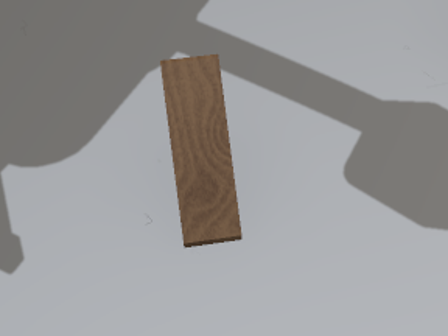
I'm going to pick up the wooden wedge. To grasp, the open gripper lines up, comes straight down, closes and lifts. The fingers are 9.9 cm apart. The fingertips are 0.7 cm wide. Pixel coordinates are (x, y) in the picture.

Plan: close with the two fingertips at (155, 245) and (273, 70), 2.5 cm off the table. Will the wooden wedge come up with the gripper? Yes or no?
No
